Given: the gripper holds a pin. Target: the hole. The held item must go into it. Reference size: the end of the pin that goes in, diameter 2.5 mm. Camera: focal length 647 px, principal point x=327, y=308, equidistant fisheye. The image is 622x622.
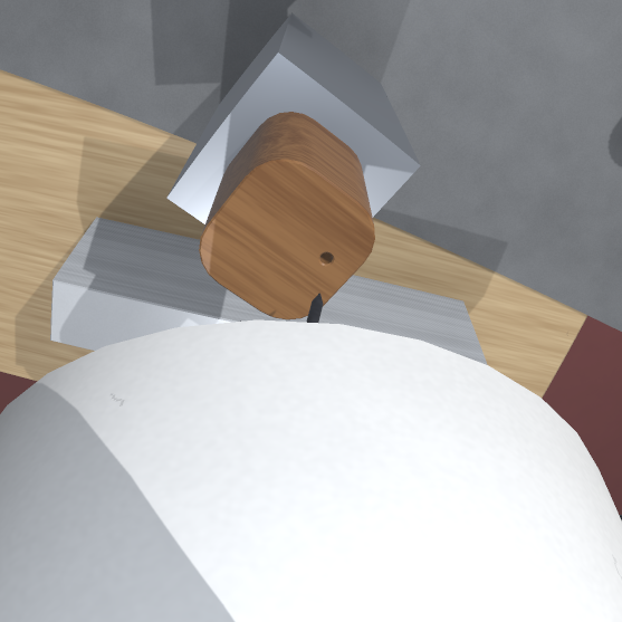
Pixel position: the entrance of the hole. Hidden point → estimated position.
x=326, y=259
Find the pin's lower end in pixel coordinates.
x=319, y=293
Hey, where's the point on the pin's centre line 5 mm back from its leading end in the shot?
x=316, y=307
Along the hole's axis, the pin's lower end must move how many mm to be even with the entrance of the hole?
11.8 mm
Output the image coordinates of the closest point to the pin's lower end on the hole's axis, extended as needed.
x=327, y=284
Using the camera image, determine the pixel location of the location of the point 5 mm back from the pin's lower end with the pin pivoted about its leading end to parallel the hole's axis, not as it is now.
x=320, y=305
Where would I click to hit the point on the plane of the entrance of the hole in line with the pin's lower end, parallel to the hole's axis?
x=319, y=268
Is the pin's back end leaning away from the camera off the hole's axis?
yes
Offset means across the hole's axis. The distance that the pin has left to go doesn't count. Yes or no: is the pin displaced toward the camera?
No
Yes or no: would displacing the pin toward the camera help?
Yes
